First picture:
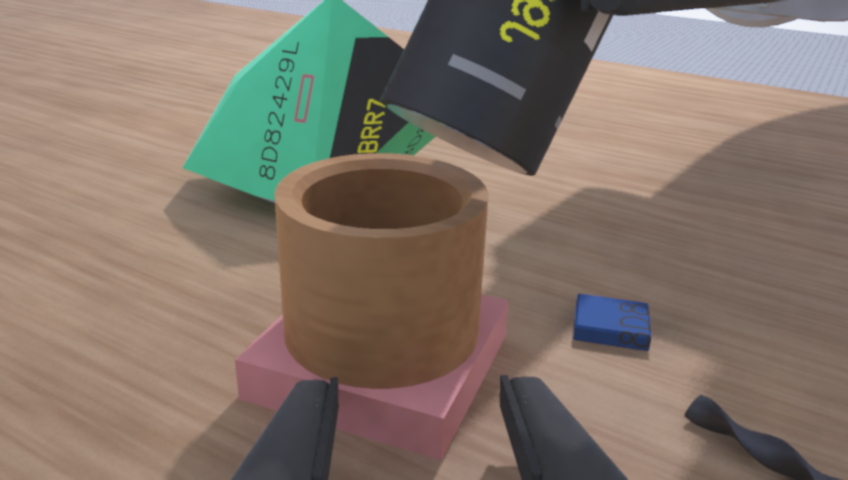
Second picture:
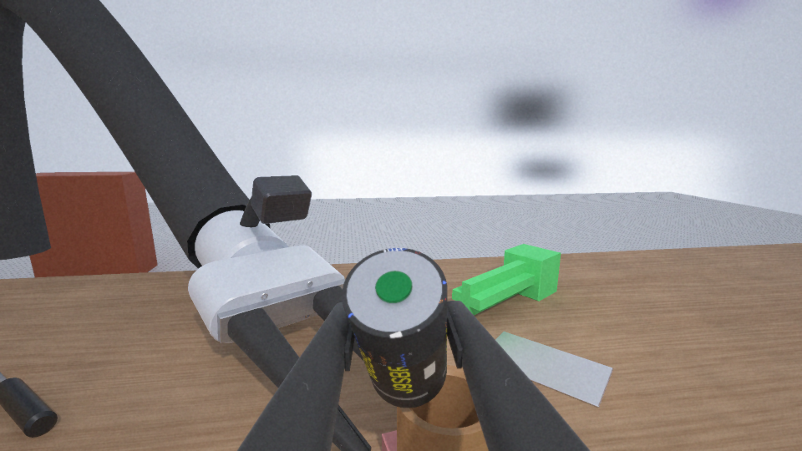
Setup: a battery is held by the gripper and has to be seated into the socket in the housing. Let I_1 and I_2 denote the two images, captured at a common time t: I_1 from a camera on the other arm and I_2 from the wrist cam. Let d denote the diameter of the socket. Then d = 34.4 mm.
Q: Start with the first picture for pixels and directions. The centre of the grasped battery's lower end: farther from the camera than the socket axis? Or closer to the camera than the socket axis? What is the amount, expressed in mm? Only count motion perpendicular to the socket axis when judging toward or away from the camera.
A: 9.9 mm closer
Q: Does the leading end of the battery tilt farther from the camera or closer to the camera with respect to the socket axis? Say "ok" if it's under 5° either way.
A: Closer
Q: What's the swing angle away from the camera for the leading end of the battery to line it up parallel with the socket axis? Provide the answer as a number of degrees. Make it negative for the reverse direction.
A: 23
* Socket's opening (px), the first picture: (382, 190)
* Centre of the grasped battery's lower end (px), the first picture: (456, 140)
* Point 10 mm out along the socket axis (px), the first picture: (382, 145)
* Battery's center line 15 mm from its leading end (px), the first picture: (490, 69)
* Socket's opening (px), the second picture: (447, 395)
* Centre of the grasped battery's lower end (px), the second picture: (408, 367)
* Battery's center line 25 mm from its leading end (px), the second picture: (403, 340)
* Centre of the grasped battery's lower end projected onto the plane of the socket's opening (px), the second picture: (408, 397)
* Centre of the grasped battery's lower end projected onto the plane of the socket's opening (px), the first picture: (452, 211)
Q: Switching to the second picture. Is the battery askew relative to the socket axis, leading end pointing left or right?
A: Right
